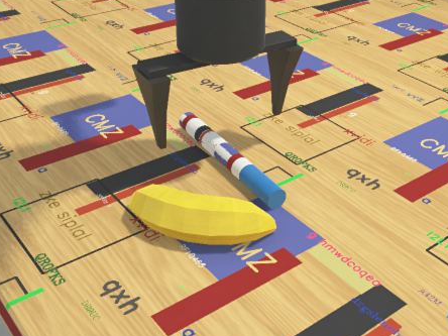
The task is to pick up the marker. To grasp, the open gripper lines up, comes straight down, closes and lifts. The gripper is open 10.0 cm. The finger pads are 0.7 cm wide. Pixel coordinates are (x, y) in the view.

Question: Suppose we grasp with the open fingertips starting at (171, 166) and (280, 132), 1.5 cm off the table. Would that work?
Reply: No.
